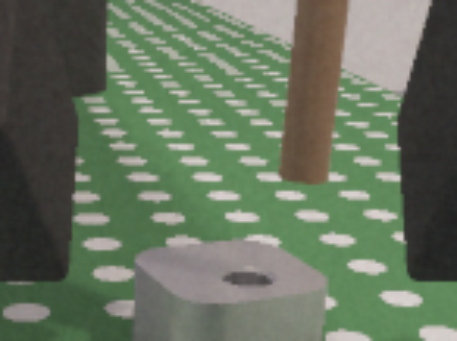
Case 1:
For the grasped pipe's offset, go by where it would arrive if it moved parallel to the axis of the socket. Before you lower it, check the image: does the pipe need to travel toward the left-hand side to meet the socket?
Yes

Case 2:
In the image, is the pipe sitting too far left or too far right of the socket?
Right
